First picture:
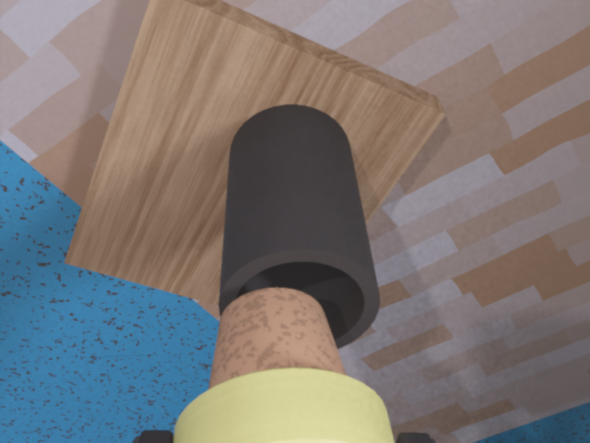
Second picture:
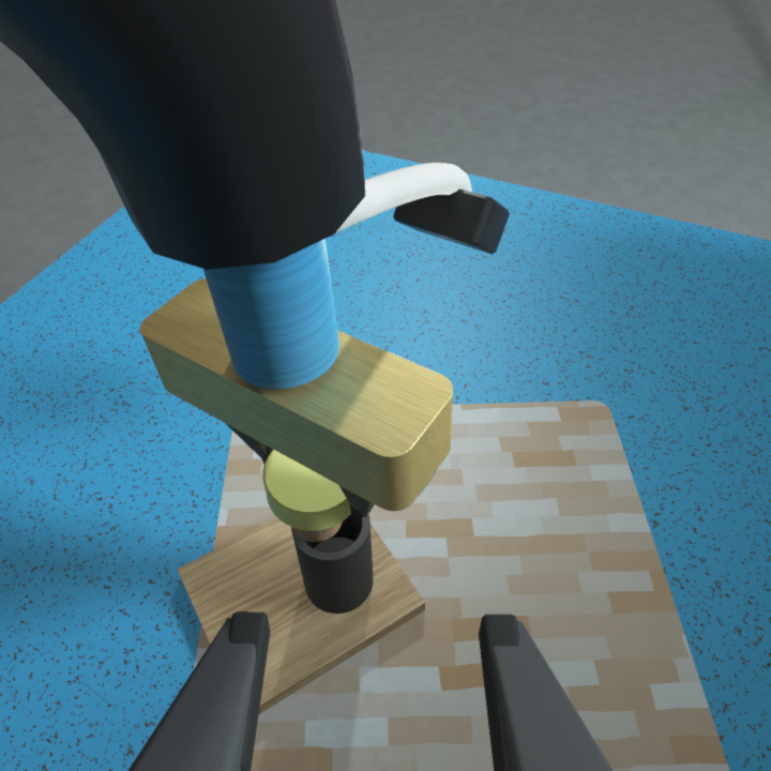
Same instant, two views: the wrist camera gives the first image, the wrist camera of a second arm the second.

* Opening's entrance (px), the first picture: [299, 307]
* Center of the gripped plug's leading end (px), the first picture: [272, 324]
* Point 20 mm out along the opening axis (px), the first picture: [303, 374]
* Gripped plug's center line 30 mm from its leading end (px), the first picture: [282, 433]
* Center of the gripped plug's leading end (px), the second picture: [316, 518]
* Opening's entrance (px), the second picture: [330, 523]
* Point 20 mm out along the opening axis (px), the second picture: [327, 503]
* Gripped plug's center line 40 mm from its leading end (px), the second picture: [312, 476]
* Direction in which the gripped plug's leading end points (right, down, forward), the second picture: [-0.04, 0.64, 0.76]
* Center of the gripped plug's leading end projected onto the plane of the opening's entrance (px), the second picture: [317, 520]
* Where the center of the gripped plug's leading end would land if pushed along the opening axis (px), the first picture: [272, 315]
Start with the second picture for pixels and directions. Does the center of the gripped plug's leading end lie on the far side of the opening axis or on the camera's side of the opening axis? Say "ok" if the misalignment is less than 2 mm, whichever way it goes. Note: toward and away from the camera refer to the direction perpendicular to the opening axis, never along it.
Far side
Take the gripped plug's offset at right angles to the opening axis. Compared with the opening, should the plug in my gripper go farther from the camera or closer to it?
It should go closer to the camera.
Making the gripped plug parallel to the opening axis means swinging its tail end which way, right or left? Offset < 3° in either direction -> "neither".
neither
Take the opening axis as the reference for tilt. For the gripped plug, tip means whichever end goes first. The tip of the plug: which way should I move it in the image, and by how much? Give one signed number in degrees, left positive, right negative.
-2°
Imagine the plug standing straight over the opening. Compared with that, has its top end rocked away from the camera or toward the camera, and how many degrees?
Toward the camera, 2 degrees.
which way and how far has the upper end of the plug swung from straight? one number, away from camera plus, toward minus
-2°
